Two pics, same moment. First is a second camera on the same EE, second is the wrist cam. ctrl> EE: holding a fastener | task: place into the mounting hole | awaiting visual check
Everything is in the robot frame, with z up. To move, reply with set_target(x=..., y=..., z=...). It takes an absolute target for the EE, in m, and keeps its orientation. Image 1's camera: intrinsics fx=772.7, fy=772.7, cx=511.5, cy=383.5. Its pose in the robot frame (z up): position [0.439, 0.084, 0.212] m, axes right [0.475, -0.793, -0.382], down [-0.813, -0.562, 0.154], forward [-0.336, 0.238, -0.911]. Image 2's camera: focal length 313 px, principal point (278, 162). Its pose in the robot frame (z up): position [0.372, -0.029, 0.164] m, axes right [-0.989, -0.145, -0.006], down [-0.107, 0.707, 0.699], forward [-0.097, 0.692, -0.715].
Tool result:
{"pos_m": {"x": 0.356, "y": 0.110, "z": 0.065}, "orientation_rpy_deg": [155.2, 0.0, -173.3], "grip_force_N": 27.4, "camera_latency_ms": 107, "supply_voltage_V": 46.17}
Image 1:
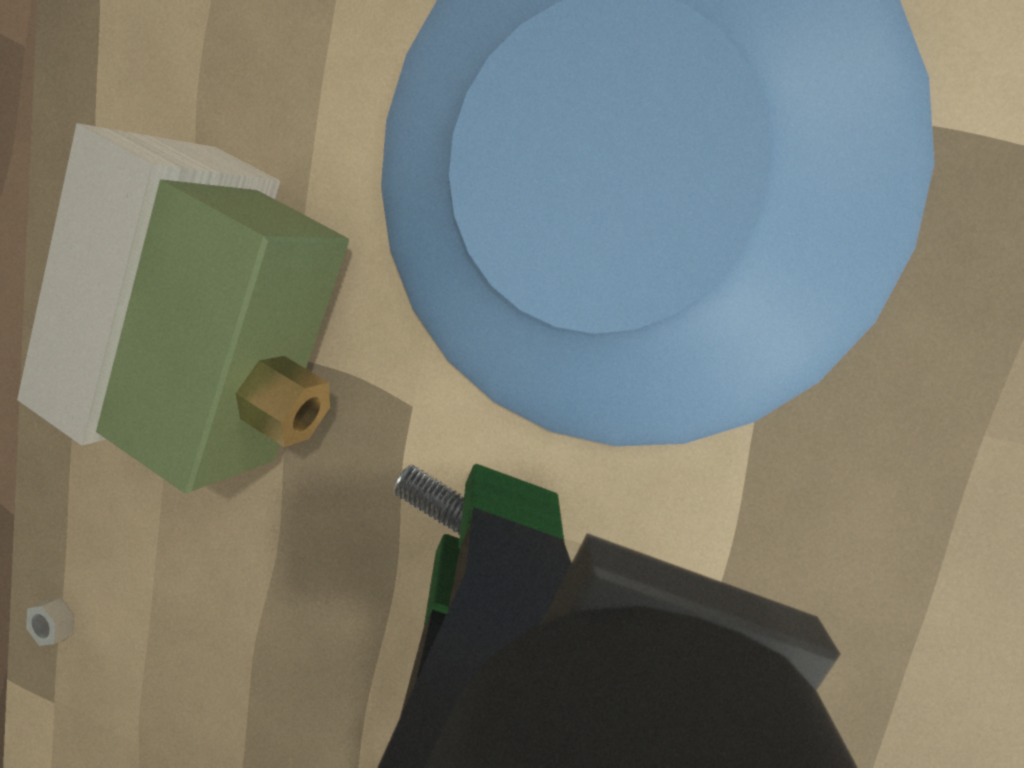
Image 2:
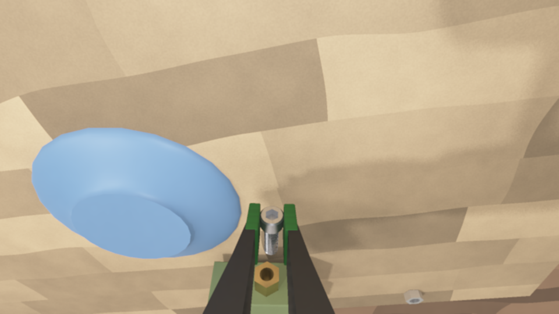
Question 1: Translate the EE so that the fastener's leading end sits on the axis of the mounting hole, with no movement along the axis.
set_target(x=0.358, y=0.110, z=0.067)
